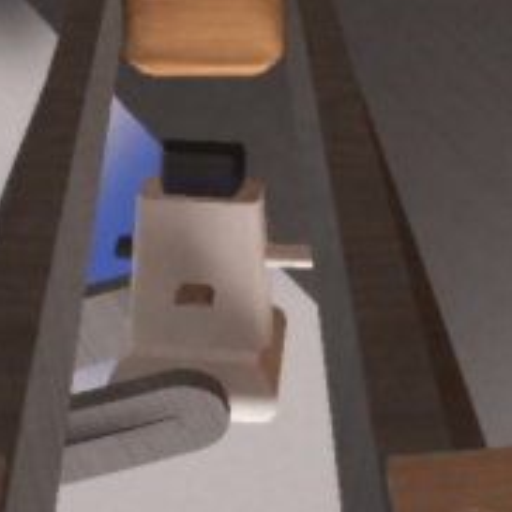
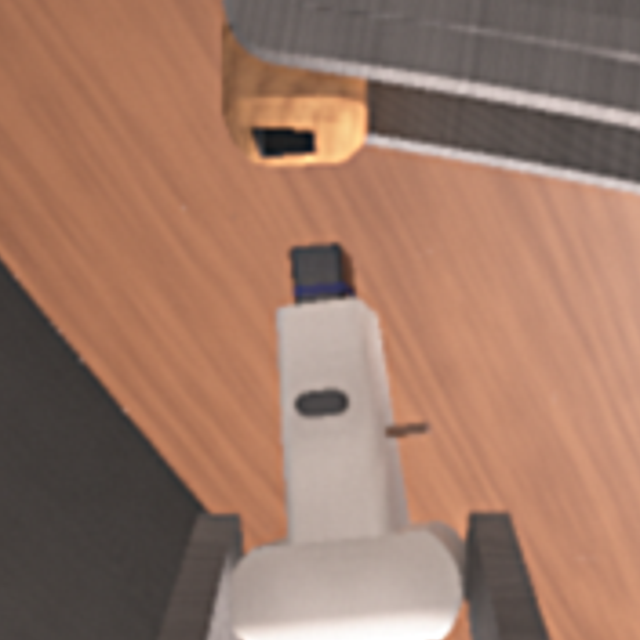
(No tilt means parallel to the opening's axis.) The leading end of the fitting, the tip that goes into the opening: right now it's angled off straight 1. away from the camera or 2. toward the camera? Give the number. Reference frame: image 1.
1
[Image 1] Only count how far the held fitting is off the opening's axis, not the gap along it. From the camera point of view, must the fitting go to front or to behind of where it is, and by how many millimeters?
To behind, 4.6 mm
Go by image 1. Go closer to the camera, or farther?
Farther.
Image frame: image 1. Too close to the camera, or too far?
Too close.
